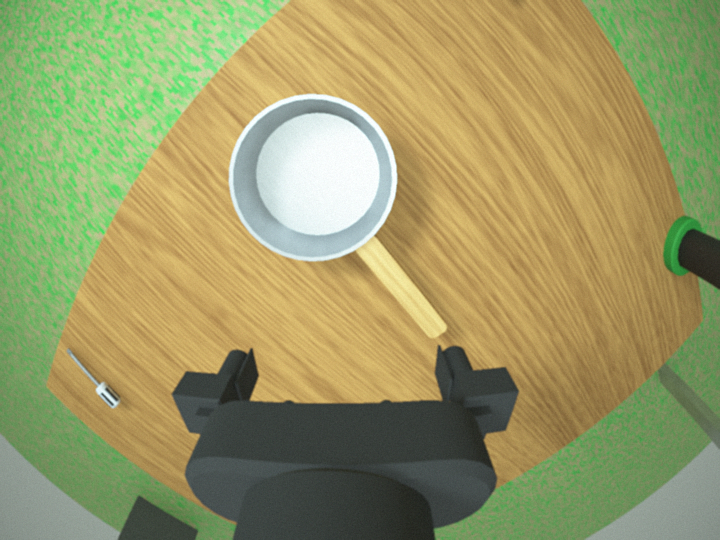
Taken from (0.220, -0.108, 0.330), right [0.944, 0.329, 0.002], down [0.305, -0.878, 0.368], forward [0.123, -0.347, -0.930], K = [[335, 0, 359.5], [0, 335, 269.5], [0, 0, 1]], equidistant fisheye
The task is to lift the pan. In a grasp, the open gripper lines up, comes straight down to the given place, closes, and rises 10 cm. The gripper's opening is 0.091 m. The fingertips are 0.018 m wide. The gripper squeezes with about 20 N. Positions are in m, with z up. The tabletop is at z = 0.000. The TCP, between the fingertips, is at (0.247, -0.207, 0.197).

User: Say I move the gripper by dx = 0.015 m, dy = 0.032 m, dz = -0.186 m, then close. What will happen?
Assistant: It swings in the fingers, since they grip too far from its center of mass.

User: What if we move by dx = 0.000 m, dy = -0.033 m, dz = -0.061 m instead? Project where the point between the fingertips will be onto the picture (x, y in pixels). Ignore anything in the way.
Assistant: (333, 344)

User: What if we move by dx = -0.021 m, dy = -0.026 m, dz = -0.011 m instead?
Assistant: (295, 374)

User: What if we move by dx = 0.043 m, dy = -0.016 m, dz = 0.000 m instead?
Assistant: (410, 404)

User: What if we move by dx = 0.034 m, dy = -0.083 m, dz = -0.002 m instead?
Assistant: (355, 464)

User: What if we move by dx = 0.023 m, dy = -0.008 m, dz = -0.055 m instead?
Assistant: (377, 330)

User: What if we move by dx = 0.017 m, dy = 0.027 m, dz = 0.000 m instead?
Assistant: (398, 328)

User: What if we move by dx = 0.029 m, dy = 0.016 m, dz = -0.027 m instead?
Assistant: (404, 324)

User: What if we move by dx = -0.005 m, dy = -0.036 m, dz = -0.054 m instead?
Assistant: (325, 352)
